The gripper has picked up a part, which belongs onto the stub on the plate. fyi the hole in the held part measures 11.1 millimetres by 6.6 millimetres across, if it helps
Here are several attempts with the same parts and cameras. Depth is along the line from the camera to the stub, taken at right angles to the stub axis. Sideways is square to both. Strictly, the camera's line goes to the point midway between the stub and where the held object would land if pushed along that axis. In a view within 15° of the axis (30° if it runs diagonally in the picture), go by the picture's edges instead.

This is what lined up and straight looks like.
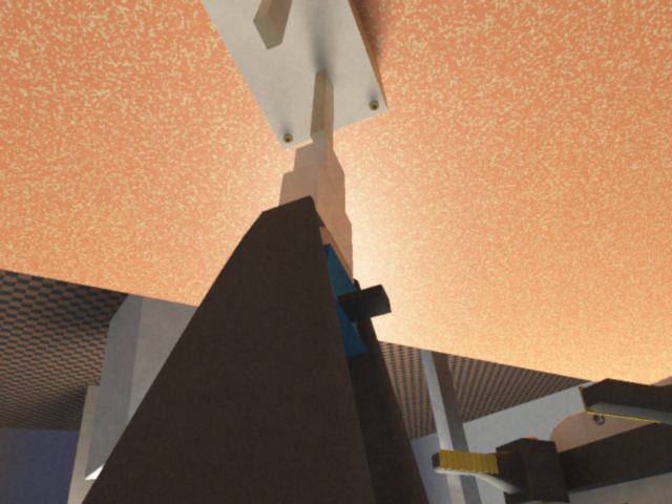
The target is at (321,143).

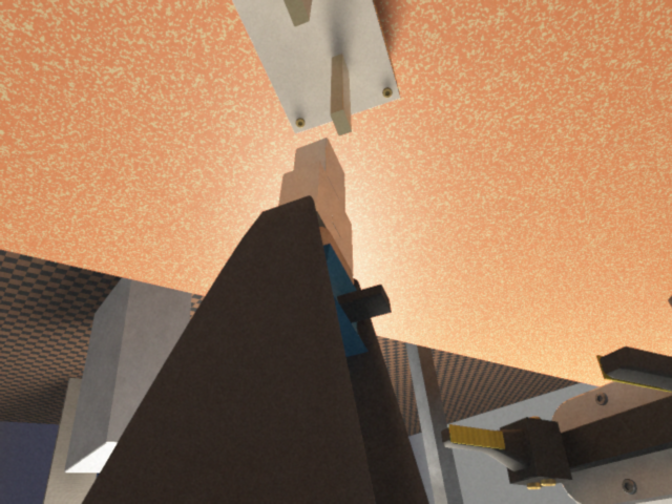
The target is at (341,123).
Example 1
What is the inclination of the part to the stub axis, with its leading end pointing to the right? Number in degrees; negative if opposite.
0.0

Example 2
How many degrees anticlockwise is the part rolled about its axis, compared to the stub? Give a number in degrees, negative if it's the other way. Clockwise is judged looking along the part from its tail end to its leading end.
+2.3

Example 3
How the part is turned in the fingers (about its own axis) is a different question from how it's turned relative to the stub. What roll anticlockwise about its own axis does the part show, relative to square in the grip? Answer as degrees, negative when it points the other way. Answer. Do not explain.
0.0

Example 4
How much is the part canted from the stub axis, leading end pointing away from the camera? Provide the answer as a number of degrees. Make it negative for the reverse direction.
0.0

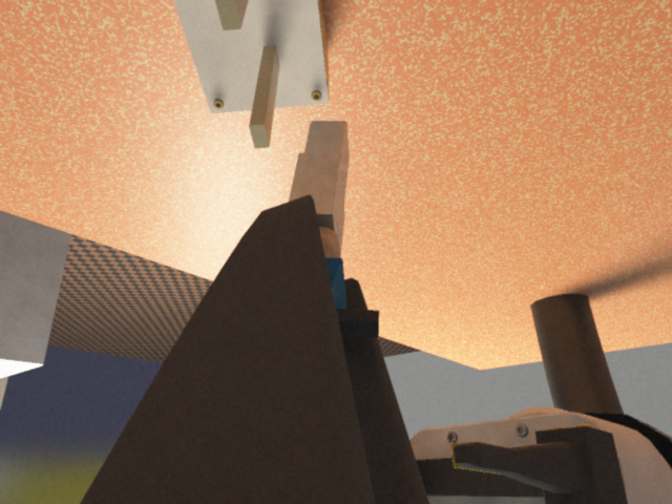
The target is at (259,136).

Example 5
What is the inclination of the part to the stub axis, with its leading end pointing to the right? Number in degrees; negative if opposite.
+5.5

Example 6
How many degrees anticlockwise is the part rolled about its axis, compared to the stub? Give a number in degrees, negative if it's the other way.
-1.4

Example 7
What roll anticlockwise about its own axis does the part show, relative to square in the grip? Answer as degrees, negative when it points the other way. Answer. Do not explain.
-19.7

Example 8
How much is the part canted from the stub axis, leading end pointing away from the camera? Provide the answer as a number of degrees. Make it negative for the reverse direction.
-1.9

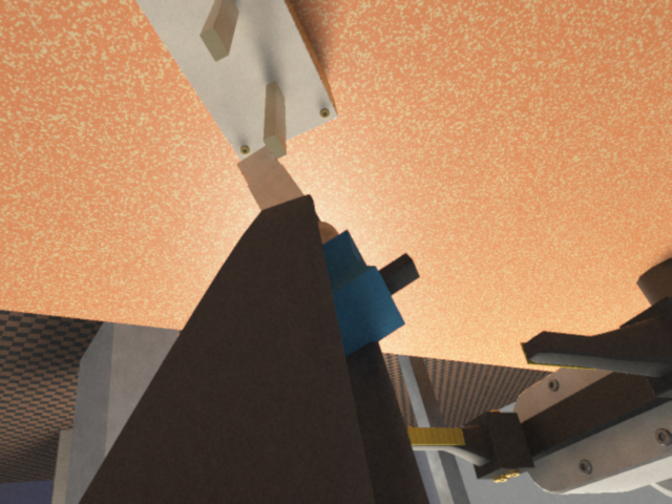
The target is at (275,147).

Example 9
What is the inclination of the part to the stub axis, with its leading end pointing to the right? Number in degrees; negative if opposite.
-18.3

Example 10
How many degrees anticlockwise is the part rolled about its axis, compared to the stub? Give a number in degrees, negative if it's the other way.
-0.6

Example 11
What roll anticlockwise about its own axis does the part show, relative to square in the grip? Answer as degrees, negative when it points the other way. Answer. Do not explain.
+1.4

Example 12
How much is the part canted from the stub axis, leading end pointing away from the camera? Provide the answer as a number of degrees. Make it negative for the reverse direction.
+2.8

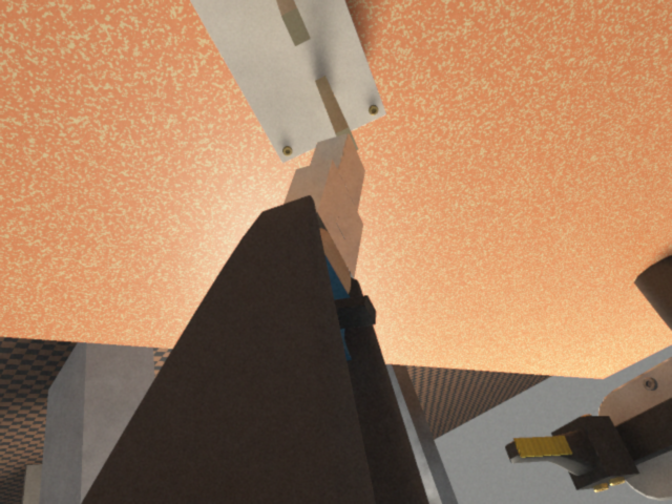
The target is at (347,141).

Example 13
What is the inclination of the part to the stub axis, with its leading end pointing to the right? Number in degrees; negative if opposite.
+19.6

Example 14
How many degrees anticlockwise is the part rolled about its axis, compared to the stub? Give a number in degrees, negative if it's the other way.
0.0

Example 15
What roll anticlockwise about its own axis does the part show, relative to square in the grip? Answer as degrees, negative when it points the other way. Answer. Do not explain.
+0.1

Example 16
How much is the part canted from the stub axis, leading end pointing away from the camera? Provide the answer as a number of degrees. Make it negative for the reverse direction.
0.0

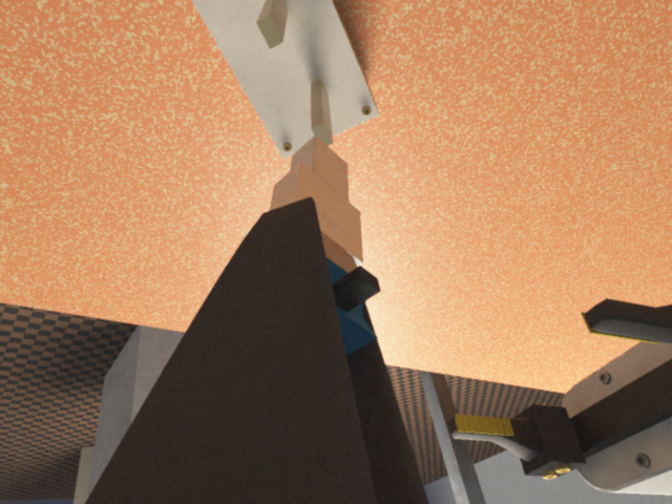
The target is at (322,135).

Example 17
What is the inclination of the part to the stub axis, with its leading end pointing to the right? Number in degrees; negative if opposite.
+3.0

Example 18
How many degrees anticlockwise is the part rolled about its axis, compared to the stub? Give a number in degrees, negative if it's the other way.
+20.1

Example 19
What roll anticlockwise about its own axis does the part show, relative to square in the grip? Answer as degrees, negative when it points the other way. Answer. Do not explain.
+22.1

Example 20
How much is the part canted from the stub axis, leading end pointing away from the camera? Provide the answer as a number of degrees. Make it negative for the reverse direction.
-5.4

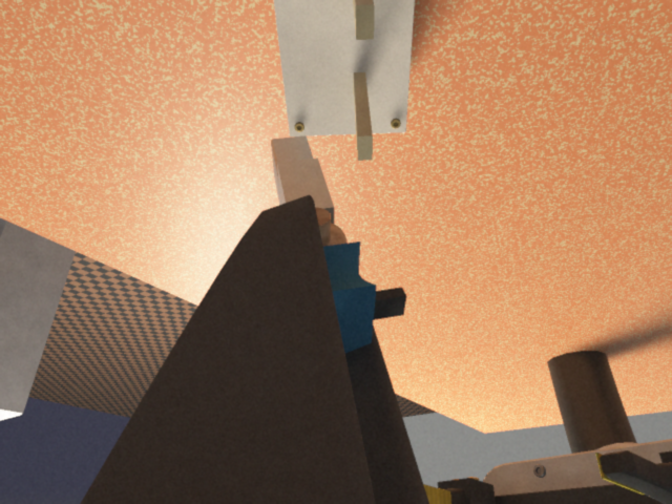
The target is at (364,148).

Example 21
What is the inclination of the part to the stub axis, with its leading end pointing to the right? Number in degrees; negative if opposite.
-11.9

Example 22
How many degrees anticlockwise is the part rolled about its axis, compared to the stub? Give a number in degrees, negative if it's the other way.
-2.5

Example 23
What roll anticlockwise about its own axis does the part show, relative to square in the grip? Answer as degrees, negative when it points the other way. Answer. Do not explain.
-22.3

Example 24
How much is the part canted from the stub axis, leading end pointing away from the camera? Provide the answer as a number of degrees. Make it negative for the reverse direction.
-0.2

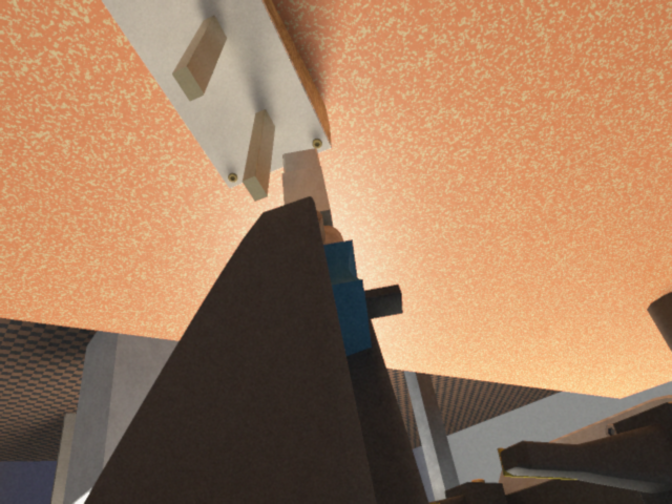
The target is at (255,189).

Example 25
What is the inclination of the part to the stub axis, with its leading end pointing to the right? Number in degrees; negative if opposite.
-4.2

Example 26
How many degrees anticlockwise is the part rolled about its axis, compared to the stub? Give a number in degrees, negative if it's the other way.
-15.4

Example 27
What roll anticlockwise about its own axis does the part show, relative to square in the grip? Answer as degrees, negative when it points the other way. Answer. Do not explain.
-15.5

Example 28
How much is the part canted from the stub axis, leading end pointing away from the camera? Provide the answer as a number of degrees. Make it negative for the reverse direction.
+3.4
